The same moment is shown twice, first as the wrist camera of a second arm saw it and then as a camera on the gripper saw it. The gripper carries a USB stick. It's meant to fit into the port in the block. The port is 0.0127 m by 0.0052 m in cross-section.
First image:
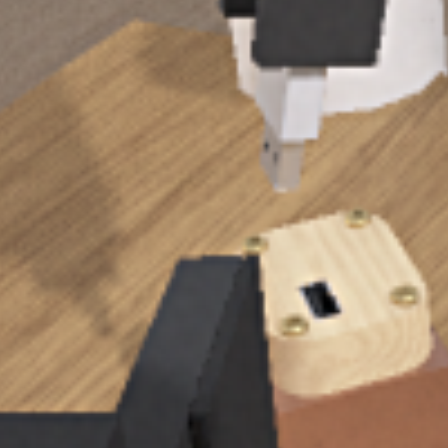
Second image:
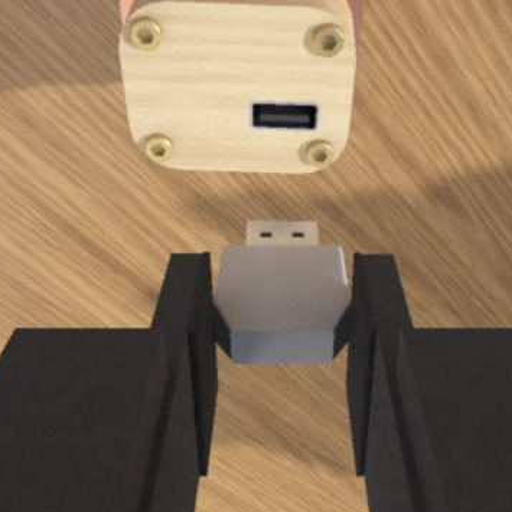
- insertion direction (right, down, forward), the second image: [0.01, -0.74, 0.68]
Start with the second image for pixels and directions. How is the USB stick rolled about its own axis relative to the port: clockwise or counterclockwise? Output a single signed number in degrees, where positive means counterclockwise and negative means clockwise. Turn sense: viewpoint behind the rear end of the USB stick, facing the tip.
+2
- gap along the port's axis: 30.5 mm
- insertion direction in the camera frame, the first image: [0.04, 0.76, 0.65]
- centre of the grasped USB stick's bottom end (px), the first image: [278, 177]
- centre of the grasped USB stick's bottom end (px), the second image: [282, 232]
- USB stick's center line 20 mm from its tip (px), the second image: [282, 289]
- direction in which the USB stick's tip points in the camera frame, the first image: [-0.19, 0.80, 0.58]
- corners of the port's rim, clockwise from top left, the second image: [252, 102], [317, 105], [315, 129], [252, 126]
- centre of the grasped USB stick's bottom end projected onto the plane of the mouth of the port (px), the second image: [284, 137]
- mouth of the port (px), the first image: [320, 299]
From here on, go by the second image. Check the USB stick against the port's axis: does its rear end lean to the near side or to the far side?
near side
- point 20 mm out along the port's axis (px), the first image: [308, 216]
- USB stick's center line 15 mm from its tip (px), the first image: [287, 106]
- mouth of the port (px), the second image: [284, 116]
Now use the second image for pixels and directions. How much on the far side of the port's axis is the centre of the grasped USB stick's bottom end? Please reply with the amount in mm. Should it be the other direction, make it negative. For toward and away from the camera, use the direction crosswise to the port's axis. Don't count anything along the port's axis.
+4.7
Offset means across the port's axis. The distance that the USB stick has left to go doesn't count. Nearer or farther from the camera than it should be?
farther
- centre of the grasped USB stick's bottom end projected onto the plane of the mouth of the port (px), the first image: [298, 306]
